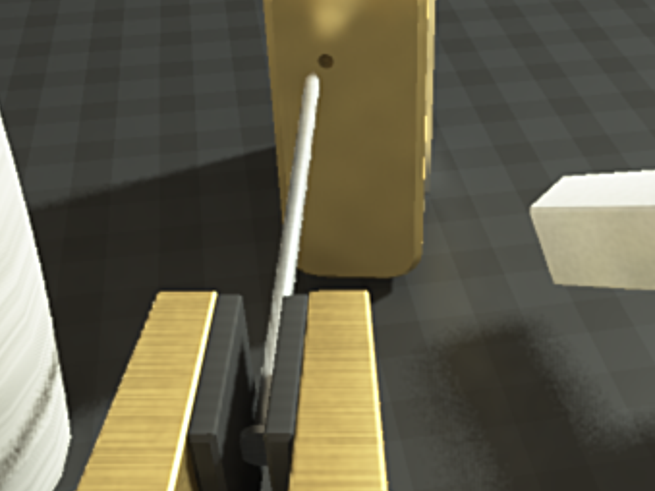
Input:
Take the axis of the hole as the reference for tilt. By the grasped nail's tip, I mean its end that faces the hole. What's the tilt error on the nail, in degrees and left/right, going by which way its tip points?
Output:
2.4° left
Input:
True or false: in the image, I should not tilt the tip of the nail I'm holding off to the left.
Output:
True
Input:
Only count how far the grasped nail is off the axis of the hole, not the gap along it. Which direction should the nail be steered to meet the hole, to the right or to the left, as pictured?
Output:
It should be steered to the right.
